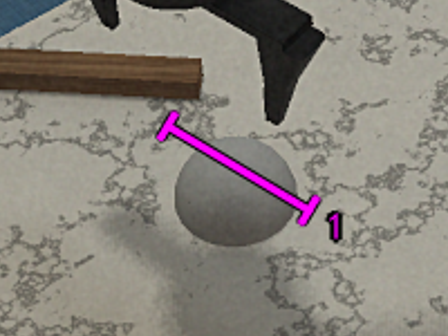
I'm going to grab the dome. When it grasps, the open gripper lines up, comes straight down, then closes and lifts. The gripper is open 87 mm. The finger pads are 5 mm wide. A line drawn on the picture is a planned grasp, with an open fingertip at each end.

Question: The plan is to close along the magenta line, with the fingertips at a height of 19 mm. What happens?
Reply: It slips out of the fingers as they lift.
